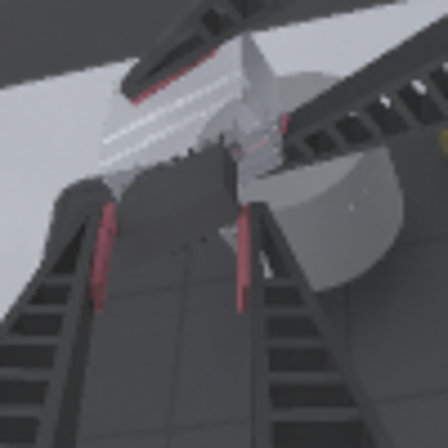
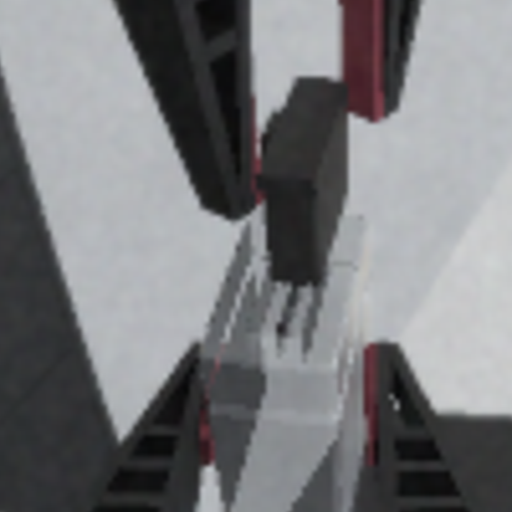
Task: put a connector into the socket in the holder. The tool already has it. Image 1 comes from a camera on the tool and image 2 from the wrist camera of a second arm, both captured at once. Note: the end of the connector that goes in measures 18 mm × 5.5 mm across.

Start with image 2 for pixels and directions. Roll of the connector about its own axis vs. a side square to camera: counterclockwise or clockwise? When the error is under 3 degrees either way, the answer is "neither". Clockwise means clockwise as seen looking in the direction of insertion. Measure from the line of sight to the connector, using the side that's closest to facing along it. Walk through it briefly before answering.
Across its leading end, its midline runs from (287, 231) to (336, 235)
Square to the camera, that would run from (286, 235) to (336, 232)
So it's rolled about 13° clockwise
Answer: Clockwise

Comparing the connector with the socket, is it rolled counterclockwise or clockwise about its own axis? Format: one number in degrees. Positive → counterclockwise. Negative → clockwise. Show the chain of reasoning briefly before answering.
Across its leading end, its midline runs from (287, 231) to (336, 235)
Matched to the socket, that would run from (287, 232) to (336, 235)
So it's rolled about 1° clockwise
Answer: -1

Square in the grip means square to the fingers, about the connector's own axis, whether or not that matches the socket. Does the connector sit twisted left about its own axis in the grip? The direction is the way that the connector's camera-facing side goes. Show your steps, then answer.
Across its leading end, its midline runs from (287, 231) to (336, 235)
Square in the fingers, that would run from (292, 225) to (330, 243)
So it's rolled about 29° right
Answer: No

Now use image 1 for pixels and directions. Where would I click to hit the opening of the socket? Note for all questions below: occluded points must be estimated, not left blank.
(189, 167)

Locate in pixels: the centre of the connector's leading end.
(179, 176)

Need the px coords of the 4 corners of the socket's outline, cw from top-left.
(131, 177), (229, 128), (248, 156), (151, 203)

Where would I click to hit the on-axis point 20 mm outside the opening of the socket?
(184, 239)

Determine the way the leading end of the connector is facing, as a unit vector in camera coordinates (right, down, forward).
[0.01, -0.50, 0.86]

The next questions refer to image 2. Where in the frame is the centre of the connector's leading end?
(311, 233)

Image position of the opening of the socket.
(288, 281)

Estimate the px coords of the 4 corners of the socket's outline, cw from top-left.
(278, 230), (328, 234), (300, 337), (245, 332)

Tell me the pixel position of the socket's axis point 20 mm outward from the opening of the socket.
(277, 132)

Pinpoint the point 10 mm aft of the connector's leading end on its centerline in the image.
(307, 157)

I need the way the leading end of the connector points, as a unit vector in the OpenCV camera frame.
[0.02, 0.79, 0.62]

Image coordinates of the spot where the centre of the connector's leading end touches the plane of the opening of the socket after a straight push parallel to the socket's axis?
(314, 285)

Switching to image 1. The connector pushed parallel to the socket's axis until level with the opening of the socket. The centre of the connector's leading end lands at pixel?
(181, 152)
